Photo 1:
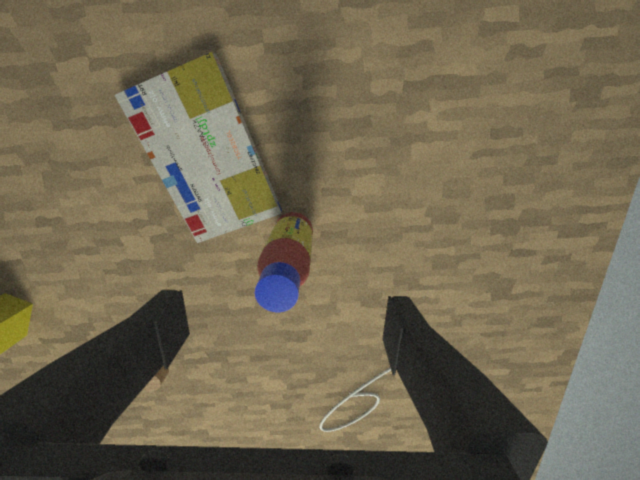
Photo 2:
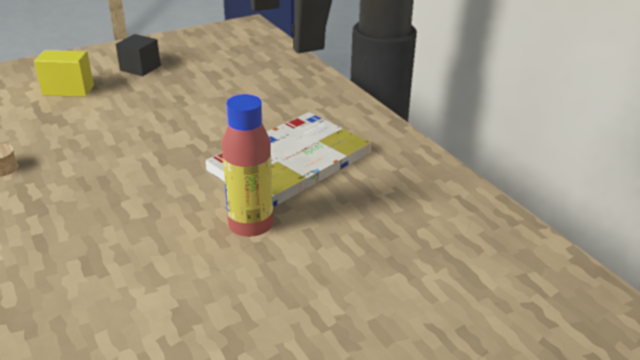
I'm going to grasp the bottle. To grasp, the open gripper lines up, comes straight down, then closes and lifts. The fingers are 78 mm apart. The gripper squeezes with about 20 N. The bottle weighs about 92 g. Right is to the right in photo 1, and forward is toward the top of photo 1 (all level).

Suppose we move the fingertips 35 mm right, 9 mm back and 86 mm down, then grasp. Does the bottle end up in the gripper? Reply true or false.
false

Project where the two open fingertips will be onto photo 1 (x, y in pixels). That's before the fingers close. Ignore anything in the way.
(295, 247) and (407, 250)

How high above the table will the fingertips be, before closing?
96 mm
